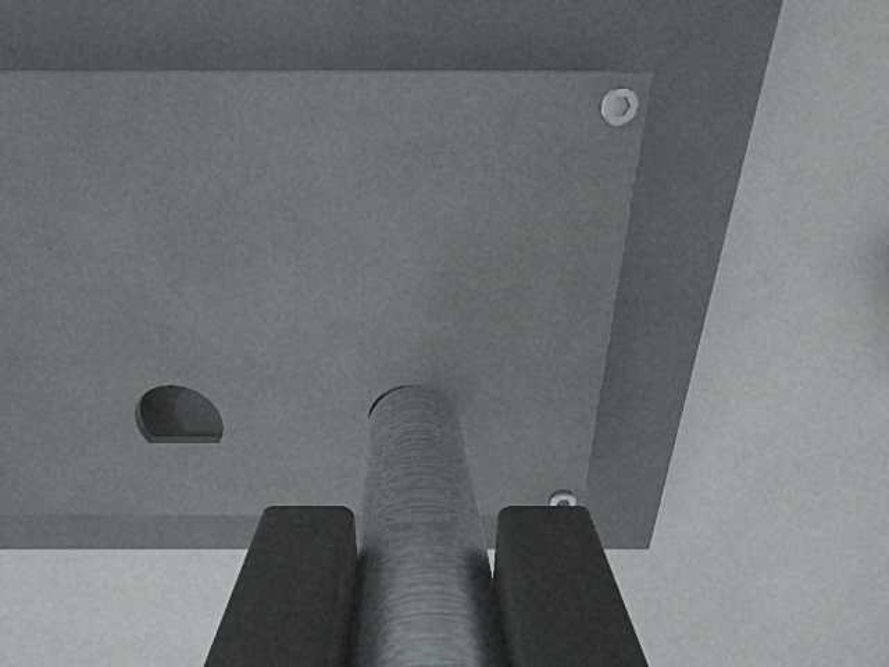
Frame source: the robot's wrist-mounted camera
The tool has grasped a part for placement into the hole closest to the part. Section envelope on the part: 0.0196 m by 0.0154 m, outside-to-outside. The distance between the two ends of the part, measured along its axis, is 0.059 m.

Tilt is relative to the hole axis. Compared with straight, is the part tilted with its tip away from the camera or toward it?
It's tilted with its tip away from the camera.
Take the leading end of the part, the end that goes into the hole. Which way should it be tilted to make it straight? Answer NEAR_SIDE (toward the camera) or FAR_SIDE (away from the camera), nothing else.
NEAR_SIDE
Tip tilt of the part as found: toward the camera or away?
As found, the tip is tilted 2° away from the camera.
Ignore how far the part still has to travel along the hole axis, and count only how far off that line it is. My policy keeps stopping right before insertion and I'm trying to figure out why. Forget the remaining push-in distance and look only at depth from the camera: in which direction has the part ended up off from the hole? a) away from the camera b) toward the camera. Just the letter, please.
b
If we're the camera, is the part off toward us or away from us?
toward us
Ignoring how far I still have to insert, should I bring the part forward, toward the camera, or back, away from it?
I should bring it back.
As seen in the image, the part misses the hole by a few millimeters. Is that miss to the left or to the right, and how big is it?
To the right, 0.8 mm
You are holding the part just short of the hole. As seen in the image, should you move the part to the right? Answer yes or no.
No
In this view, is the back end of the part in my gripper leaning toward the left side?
No
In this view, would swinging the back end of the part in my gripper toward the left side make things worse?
No
